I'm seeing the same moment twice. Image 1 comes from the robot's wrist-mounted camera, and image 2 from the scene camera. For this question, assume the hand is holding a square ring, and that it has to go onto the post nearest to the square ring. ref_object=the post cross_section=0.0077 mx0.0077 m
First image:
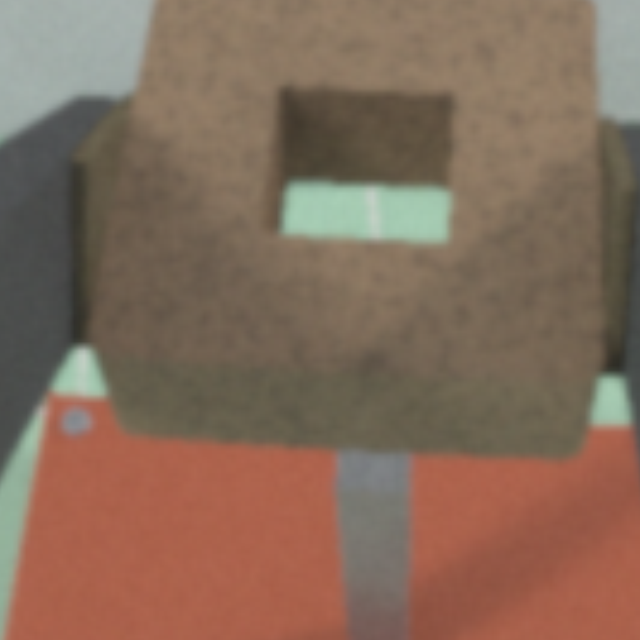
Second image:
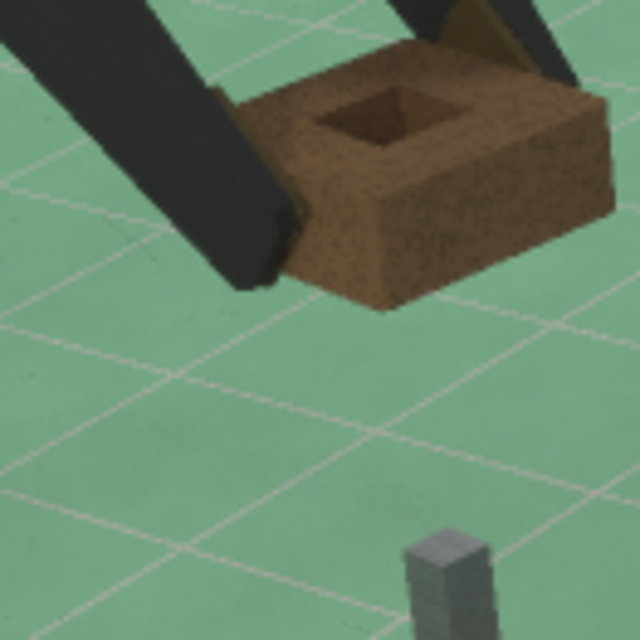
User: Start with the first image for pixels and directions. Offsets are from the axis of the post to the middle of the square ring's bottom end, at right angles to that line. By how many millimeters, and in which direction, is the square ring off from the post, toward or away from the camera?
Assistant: 0.9 mm toward the camera
